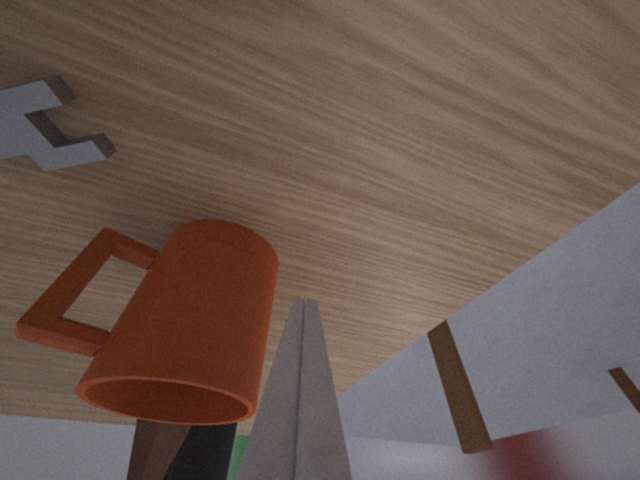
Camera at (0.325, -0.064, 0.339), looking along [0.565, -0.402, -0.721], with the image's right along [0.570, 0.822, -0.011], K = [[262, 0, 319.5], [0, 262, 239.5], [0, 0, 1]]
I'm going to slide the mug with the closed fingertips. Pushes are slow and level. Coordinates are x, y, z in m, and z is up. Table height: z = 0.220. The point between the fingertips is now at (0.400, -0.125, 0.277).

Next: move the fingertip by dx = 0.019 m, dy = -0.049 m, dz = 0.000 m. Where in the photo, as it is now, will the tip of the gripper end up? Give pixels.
(254, 347)

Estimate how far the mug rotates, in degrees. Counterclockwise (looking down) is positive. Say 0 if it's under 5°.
-25

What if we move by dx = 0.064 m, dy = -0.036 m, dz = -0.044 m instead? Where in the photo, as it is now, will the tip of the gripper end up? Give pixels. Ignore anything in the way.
(321, 306)

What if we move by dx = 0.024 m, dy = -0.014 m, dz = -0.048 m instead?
(314, 262)
